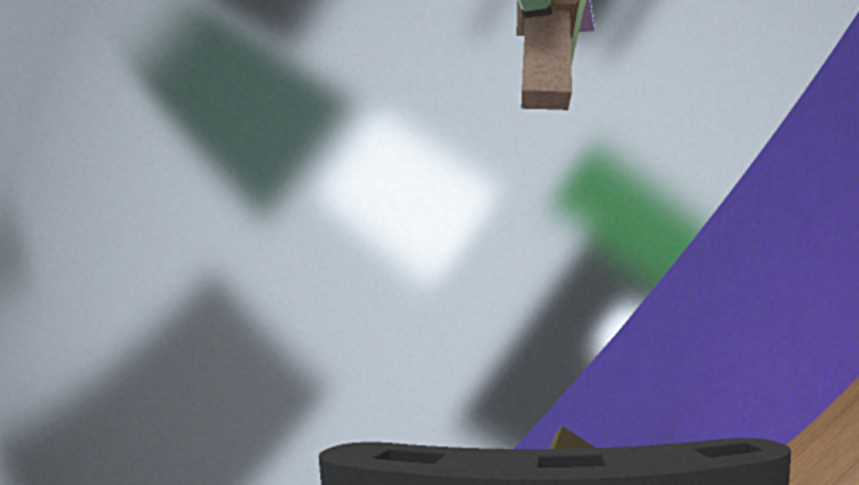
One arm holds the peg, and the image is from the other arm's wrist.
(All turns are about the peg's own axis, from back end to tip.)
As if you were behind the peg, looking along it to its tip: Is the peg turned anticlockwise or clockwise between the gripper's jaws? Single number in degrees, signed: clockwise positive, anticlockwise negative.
-15
